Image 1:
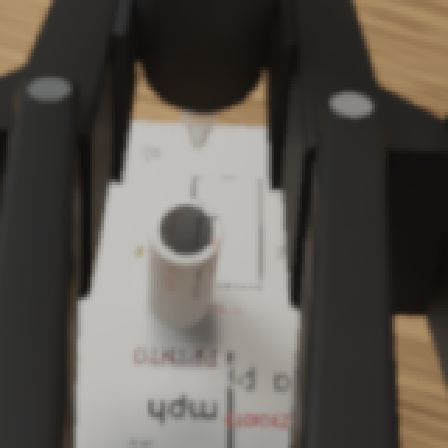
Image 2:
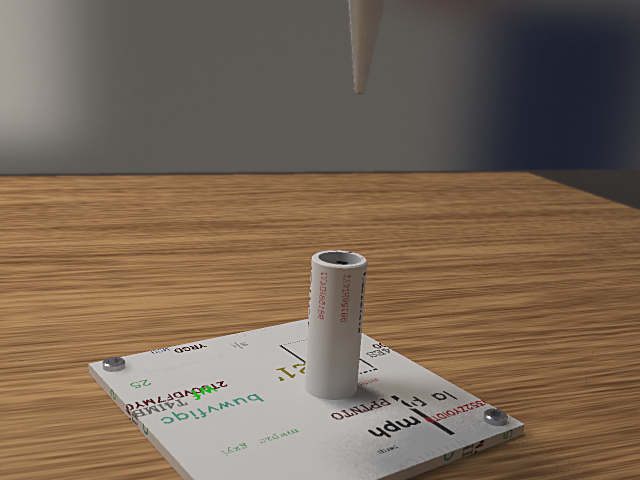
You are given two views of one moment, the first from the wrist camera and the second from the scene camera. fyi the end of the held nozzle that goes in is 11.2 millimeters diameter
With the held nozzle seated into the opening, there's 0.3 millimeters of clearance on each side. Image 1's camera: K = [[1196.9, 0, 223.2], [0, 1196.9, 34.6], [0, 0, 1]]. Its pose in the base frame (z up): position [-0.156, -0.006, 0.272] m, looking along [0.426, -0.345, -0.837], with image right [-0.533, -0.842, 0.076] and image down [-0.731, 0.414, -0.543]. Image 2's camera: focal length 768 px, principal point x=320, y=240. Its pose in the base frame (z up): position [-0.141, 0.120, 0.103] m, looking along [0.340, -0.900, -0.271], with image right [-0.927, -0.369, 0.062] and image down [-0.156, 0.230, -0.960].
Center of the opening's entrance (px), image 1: x=186, y=230
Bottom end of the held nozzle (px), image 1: x=198, y=143
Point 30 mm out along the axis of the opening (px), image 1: x=194, y=164
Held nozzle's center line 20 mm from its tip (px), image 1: x=201, y=91
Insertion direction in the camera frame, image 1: [-0.08, 0.54, 0.84]
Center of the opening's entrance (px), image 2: x=339, y=258
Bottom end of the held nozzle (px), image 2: x=359, y=93
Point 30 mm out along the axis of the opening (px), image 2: x=347, y=148
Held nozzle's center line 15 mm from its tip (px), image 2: x=364, y=32
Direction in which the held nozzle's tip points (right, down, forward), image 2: [-0.06, 0.94, 0.33]
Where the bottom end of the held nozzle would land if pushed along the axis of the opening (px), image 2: x=346, y=261
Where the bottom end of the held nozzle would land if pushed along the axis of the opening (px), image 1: x=185, y=244
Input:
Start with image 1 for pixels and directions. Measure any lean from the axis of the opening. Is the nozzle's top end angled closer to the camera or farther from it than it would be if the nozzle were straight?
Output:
It's angled closer to the camera.
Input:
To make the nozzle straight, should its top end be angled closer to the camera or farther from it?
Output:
It should be angled farther from the camera.
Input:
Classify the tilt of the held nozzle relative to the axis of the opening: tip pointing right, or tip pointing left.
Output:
Right
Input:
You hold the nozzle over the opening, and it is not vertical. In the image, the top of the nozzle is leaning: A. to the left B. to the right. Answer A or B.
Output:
A
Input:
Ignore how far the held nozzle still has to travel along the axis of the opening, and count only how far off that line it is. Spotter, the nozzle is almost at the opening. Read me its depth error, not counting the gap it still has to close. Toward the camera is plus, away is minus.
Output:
+3.2 mm
